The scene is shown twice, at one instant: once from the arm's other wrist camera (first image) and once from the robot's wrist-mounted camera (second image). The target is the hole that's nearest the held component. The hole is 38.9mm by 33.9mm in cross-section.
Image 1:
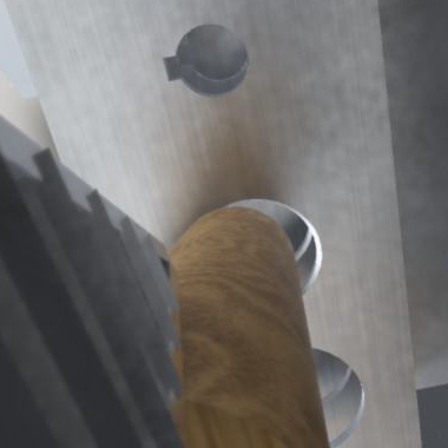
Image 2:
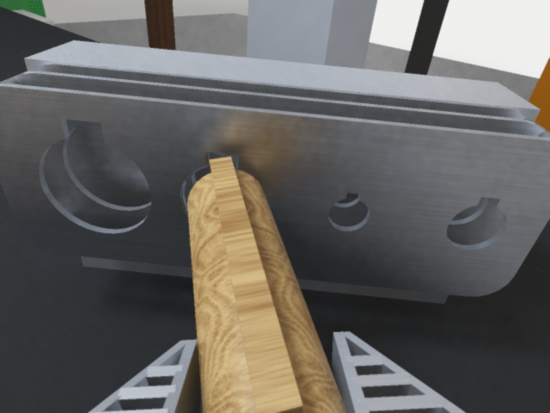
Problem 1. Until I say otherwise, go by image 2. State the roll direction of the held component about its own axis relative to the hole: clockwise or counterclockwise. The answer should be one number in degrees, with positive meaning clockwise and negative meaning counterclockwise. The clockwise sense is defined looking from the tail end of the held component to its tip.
-7
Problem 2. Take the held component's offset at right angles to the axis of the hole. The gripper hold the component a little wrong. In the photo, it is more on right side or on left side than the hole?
Right side
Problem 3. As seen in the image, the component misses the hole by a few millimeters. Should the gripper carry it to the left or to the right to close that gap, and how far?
To the left, 1.9 mm
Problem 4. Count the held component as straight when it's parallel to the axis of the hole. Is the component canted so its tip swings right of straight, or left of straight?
Left
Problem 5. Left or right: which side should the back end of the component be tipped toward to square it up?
Left
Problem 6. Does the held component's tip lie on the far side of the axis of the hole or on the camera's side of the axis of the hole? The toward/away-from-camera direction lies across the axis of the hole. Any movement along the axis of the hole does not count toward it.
Camera's side
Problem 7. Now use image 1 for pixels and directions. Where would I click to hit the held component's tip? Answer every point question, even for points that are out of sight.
(235, 266)
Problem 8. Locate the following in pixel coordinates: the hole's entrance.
(255, 259)
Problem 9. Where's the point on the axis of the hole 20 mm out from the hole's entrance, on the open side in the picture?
(257, 303)
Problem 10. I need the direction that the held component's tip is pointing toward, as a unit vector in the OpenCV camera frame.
[-0.04, -0.06, 1.00]
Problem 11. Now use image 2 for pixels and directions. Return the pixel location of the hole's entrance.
(221, 202)
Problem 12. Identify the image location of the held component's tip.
(226, 202)
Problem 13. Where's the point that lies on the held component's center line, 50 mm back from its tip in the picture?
(247, 297)
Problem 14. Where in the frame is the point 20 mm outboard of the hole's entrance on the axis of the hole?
(212, 231)
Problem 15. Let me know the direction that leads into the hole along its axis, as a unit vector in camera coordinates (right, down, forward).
[0.06, -0.56, 0.83]
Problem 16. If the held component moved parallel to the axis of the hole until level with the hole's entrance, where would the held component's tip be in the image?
(229, 193)
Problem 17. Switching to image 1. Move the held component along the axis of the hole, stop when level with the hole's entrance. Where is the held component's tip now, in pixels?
(236, 252)
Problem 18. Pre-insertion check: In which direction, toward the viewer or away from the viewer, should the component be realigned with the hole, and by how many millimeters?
Away from the viewer, 2.2 mm
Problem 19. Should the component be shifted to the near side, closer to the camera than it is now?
No
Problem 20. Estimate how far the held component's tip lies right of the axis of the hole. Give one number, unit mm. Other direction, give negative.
-5.3
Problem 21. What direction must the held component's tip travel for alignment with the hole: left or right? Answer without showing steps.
Right
